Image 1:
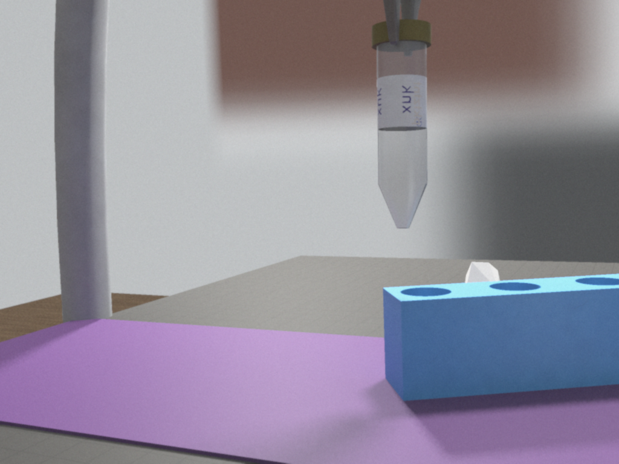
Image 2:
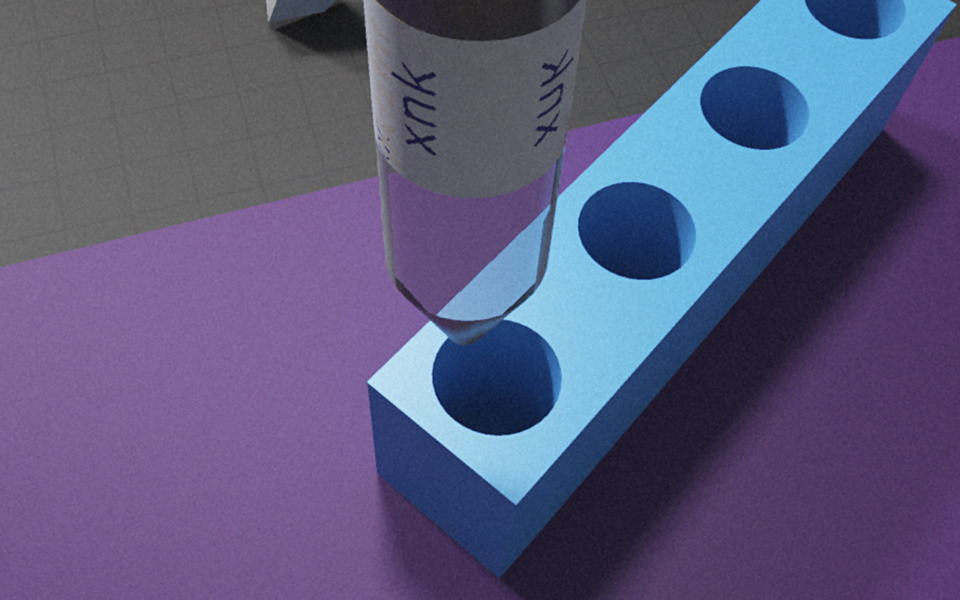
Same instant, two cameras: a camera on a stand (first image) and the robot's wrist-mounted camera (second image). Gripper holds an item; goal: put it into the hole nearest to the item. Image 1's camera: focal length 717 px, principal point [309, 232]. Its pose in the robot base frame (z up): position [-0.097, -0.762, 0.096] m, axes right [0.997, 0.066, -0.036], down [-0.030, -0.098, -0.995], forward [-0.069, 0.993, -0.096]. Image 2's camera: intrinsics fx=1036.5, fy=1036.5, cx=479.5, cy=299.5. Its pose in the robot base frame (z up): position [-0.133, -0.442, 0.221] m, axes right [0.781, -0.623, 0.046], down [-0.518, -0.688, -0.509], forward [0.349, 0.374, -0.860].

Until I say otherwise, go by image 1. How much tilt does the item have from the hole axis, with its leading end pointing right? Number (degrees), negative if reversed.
-1
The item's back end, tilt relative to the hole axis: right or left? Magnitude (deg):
1 degree right
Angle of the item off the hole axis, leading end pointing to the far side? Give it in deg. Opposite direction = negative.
-3
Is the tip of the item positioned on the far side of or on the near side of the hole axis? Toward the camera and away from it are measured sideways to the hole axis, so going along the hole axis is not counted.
near side
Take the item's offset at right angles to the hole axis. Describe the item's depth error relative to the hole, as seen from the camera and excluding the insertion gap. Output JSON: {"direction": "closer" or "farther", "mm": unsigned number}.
{"direction": "closer", "mm": 2.6}
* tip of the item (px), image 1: [403, 228]
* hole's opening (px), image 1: [425, 291]
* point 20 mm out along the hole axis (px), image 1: [425, 255]
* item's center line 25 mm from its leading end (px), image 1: [402, 181]
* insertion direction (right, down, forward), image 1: [0.04, 0.99, 0.10]
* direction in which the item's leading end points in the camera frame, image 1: [0.02, 1.00, 0.05]
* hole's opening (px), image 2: [496, 375]
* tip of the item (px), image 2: [464, 329]
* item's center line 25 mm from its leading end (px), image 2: [467, 245]
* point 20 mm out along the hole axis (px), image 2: [503, 329]
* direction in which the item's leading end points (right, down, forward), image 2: [-0.03, 0.55, 0.83]
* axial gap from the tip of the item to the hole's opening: 35.4 mm
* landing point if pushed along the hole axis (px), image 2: [458, 411]
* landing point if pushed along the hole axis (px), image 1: [404, 292]
